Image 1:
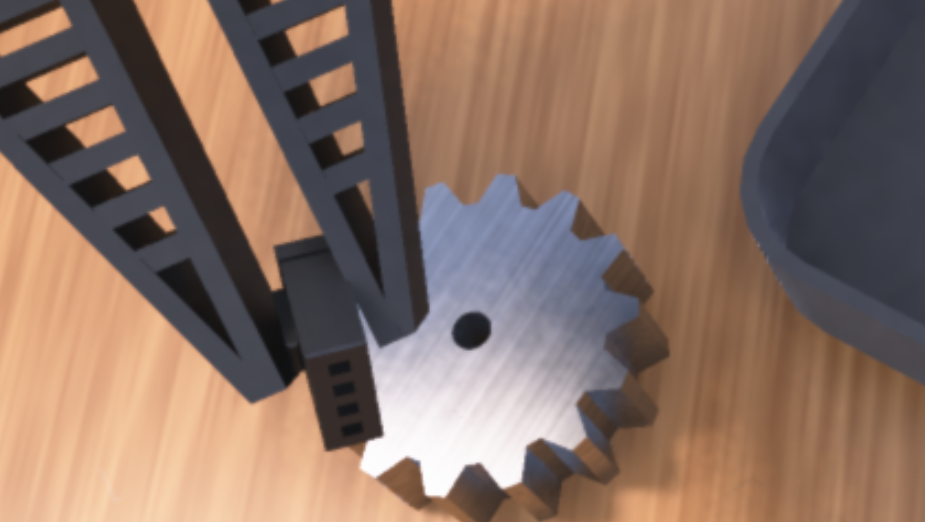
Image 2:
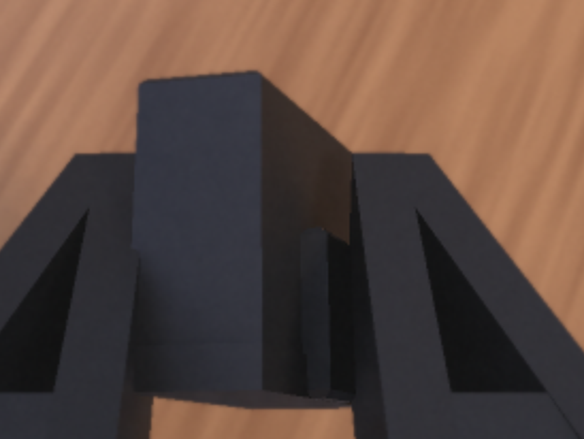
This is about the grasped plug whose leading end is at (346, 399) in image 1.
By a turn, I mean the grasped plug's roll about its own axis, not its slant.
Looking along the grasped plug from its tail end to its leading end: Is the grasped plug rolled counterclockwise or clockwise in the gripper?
Counterclockwise
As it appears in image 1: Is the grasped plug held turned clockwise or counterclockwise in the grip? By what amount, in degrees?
Clockwise, 18 deg
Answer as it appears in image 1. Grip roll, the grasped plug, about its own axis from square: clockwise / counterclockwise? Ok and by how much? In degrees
Clockwise, 18 deg
